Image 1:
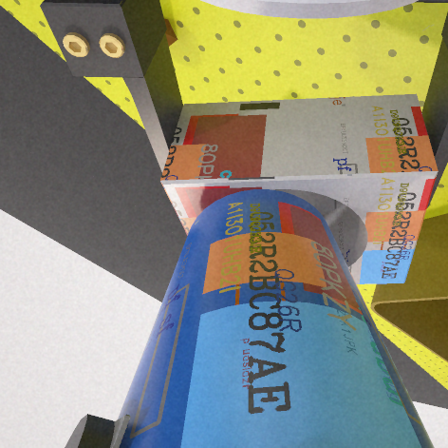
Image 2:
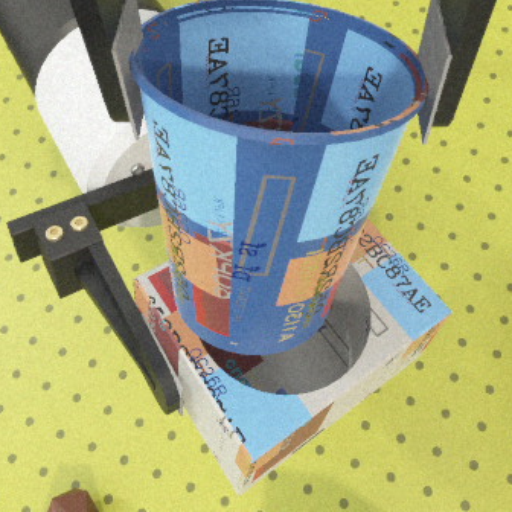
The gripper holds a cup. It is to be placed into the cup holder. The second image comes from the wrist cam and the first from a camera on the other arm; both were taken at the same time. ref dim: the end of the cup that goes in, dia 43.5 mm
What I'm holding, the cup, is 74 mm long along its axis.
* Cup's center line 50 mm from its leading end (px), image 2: (270,144)
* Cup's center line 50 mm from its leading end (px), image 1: (268,411)
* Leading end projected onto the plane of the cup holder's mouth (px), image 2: (250,300)
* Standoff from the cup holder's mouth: 6 mm
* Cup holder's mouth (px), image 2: (283,304)

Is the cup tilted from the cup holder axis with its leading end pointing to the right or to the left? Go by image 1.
Left
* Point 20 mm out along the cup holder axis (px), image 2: (294,269)

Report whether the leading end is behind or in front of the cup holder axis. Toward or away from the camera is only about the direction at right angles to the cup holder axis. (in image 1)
In front

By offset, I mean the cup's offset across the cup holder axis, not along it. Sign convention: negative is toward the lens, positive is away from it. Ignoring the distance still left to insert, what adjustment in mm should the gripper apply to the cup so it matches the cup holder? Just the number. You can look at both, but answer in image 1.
5

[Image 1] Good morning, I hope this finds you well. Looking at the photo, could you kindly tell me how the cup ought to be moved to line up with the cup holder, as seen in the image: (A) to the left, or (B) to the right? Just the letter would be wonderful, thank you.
B
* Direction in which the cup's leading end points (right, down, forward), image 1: [-0.12, -0.62, 0.77]

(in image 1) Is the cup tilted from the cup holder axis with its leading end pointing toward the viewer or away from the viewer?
Away

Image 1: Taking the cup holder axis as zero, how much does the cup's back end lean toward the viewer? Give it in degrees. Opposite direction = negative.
14.1
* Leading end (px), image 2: (253,291)
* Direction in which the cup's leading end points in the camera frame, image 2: [-0.12, 0.83, 0.55]
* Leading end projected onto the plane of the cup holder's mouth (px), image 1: (262,232)
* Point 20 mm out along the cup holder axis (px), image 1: (285,299)
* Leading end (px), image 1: (260,248)
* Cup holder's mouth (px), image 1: (287,243)
